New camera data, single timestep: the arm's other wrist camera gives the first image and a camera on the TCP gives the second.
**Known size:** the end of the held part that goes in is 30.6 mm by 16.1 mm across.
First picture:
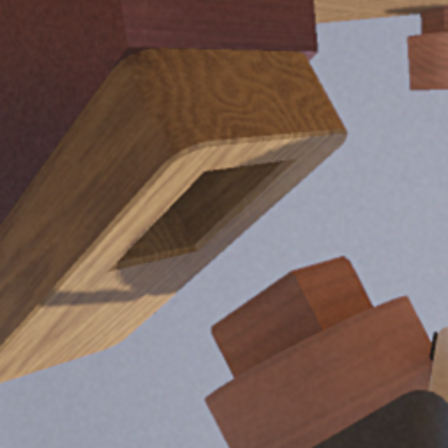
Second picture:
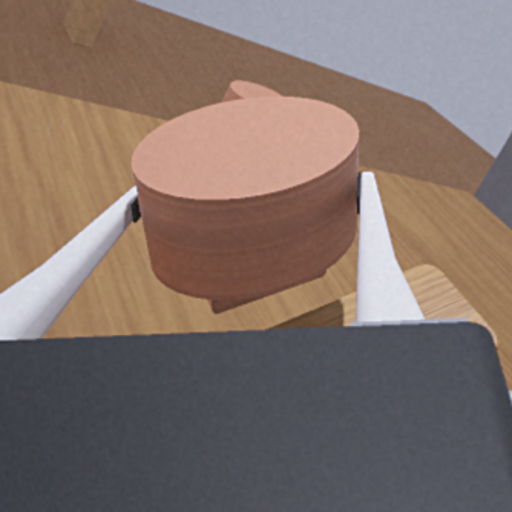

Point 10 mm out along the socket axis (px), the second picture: (214, 385)
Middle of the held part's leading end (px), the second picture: (261, 276)
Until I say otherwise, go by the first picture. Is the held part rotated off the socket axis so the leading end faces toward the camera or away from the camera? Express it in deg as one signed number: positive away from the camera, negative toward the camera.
-2
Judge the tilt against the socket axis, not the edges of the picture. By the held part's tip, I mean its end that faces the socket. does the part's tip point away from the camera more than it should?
no
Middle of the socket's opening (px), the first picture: (201, 216)
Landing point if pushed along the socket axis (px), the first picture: (251, 245)
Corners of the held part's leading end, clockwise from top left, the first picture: (211, 326), (290, 270), (343, 255), (264, 308)
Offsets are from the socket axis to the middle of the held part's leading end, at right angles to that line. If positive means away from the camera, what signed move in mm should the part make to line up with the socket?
-32.8 mm
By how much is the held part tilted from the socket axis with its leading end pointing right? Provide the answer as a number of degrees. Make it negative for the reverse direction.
+1
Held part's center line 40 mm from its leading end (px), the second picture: (251, 150)
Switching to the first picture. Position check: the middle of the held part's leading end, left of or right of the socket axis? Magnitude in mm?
Right, 5.5 mm
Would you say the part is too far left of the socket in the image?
No
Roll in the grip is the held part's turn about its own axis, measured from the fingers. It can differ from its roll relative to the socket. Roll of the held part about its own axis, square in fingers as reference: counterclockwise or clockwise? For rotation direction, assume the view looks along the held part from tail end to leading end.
Counterclockwise
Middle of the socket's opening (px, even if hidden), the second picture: (219, 413)
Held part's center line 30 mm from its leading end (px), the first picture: (341, 417)
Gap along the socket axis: 11.0 mm
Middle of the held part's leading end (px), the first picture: (276, 291)
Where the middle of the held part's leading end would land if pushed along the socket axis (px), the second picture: (264, 305)
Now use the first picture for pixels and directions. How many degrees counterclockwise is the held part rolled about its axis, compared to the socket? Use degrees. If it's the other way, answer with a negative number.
-1
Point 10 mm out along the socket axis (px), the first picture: (229, 268)
